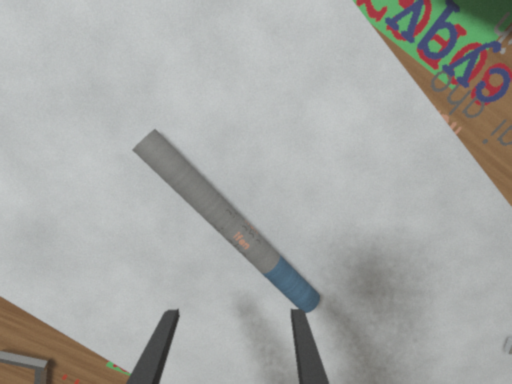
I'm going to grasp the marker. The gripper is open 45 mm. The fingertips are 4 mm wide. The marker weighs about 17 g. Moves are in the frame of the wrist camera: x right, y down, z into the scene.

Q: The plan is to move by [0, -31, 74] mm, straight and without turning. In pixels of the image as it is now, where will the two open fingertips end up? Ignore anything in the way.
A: [208, 219] and [278, 218]

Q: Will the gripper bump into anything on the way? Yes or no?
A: Yes

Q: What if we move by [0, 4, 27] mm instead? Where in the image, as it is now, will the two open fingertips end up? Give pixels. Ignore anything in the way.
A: [193, 298] and [284, 298]

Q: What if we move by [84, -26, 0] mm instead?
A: [386, 247] and [497, 247]

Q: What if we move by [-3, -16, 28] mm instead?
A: [187, 258] and [278, 257]
